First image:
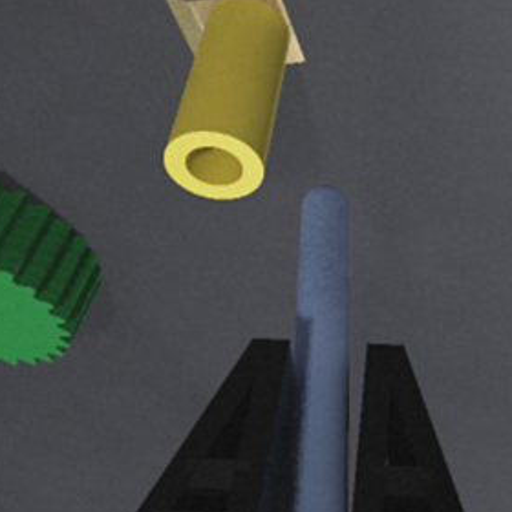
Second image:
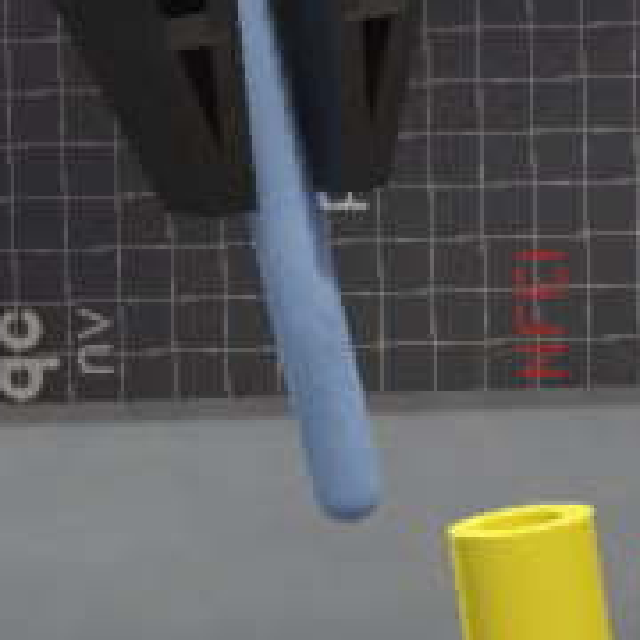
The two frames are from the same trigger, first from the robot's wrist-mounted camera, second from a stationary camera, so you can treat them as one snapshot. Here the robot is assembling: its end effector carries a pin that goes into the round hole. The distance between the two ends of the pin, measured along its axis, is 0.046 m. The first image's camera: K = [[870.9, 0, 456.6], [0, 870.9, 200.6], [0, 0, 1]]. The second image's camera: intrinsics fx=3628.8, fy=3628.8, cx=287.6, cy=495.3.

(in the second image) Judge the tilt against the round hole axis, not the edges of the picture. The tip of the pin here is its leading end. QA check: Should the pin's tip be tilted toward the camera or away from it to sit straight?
The tip should be tilted 2° toward the camera.
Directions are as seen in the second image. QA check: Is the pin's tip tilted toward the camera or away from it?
The tip is tilted 2° away from the camera.
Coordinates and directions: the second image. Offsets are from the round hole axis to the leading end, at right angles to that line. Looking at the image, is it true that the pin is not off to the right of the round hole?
Yes
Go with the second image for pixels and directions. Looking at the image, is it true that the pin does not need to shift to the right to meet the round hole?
No
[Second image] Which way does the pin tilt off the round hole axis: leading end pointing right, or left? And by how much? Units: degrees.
4 degrees right
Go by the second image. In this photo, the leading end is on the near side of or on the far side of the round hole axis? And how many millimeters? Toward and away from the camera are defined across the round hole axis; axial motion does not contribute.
3 mm to the near side
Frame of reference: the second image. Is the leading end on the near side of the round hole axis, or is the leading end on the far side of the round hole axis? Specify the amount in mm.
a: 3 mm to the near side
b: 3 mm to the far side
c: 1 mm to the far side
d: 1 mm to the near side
a
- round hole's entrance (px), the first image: (214, 166)
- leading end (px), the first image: (326, 191)
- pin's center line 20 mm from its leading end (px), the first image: (320, 372)
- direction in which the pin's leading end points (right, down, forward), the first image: [-0.08, -0.75, 0.65]
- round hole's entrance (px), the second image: (520, 520)
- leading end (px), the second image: (355, 519)
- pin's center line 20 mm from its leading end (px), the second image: (285, 220)
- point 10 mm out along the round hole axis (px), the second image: (498, 371)
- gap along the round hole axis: 2 mm
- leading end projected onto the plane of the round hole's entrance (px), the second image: (360, 554)
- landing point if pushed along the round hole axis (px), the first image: (328, 174)
